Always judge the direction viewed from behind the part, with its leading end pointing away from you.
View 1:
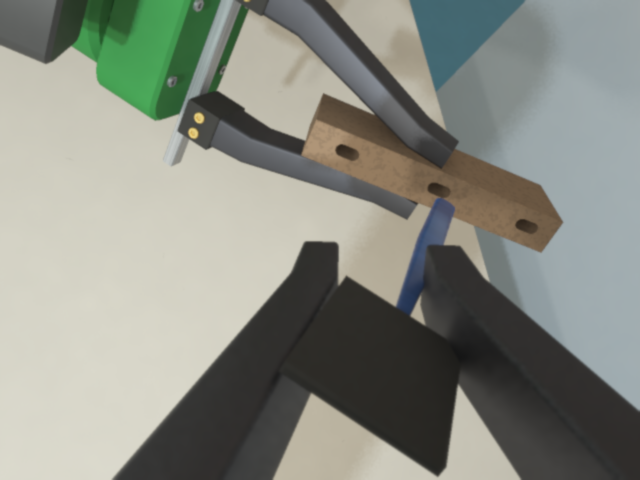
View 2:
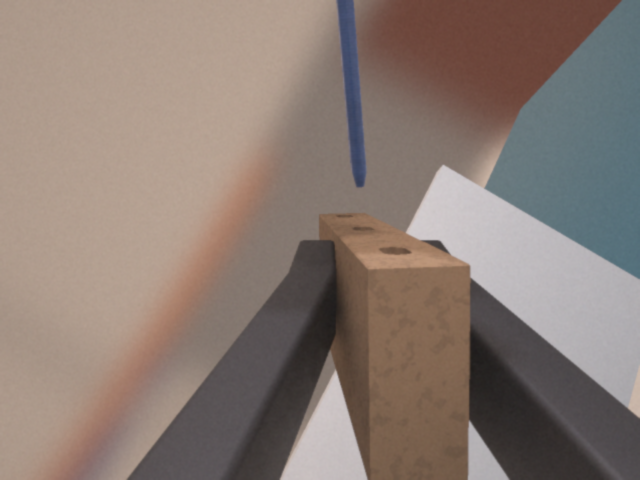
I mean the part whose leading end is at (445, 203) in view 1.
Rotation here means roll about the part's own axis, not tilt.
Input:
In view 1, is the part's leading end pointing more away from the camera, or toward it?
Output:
Away

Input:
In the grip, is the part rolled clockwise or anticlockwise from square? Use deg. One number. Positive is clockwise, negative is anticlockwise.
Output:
27.0

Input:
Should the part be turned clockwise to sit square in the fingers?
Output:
No
